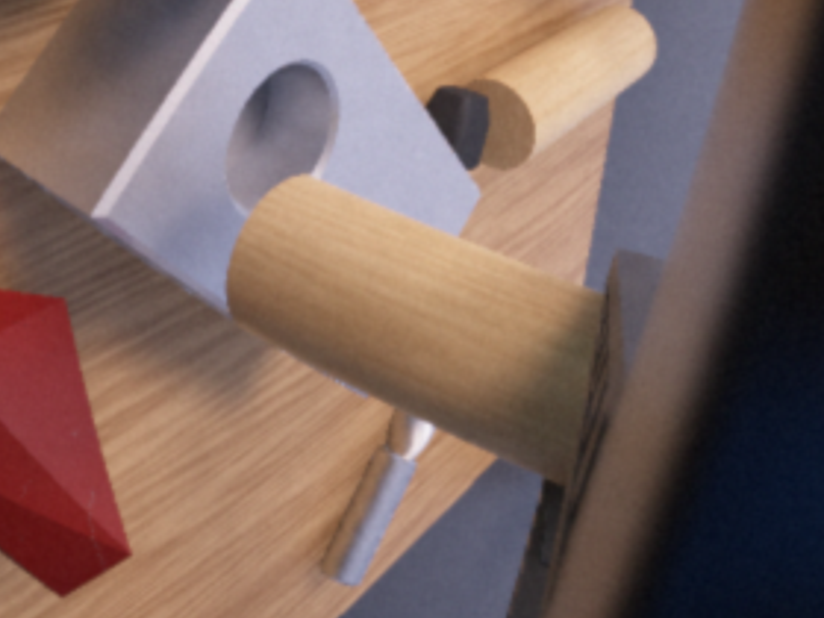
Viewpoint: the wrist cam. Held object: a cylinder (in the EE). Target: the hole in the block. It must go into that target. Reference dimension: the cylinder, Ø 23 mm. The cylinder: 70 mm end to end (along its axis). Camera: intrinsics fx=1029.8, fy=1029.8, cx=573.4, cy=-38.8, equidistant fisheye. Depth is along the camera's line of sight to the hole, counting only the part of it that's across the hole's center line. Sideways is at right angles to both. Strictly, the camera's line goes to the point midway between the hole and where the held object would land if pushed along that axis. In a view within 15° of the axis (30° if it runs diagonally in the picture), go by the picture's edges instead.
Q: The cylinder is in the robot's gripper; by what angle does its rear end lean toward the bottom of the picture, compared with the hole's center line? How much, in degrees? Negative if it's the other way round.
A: -1

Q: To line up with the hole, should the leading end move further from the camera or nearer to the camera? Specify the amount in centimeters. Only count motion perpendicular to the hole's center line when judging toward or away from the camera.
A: further, 0.56 cm

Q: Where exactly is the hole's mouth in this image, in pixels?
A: [285, 141]

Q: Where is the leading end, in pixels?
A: [283, 255]

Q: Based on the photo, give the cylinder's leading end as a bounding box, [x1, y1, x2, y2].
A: [226, 175, 334, 332]

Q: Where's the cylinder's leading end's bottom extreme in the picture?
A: [249, 331]

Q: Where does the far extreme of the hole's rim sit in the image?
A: [323, 163]

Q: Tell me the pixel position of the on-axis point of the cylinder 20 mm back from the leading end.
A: [405, 313]

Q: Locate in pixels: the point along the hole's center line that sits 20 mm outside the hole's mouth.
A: [394, 190]

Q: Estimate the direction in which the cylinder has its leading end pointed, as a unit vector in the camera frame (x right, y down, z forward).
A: [-0.89, -0.24, 0.38]

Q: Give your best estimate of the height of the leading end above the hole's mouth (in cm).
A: 1.18 cm

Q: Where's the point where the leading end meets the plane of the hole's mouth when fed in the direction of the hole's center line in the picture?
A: [221, 222]
